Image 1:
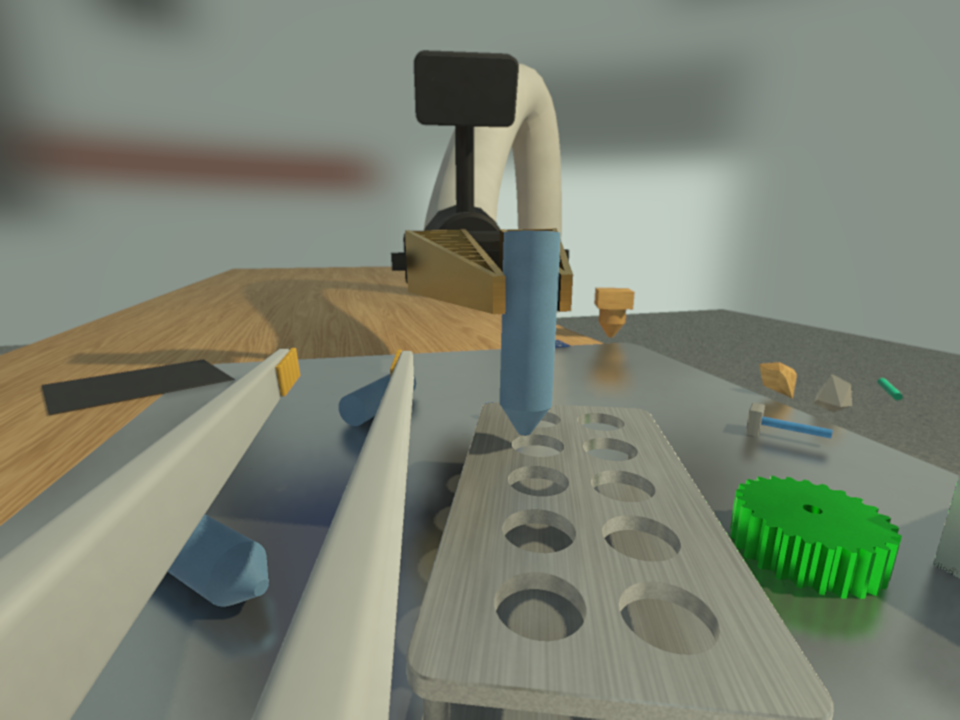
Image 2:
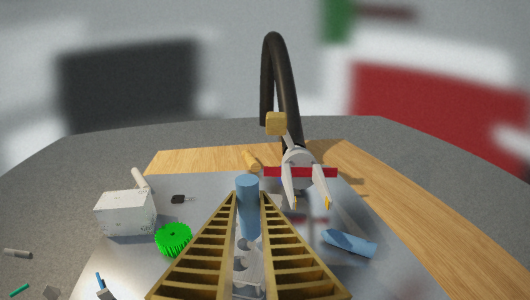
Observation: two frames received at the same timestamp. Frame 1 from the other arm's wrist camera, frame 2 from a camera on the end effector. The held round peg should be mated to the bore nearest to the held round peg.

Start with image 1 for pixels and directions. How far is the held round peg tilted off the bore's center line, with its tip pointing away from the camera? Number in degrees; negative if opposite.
-3
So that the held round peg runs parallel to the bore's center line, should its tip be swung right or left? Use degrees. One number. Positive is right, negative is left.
0
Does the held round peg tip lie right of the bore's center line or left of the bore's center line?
left
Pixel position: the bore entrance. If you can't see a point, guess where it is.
(537, 445)
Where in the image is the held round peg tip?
(524, 433)
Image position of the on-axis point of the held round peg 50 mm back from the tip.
(529, 300)
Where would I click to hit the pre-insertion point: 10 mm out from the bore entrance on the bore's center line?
(538, 420)
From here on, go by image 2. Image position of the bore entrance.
(246, 243)
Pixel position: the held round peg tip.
(251, 240)
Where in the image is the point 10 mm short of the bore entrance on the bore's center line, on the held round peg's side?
(246, 237)
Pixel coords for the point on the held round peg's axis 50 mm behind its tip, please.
(248, 202)
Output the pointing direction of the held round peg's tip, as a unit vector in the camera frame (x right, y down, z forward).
[0.01, 0.91, 0.42]
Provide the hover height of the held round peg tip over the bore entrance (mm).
5 mm
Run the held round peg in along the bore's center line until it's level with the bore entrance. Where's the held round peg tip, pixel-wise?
(251, 243)
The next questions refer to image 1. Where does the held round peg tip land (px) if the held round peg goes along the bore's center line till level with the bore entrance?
(523, 446)
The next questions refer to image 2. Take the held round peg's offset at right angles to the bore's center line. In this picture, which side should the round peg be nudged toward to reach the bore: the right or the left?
It should be nudged toward the left.
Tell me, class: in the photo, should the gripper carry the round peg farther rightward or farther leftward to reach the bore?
It should carry it farther leftward.
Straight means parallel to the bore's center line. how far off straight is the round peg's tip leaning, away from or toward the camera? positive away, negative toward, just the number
+3°
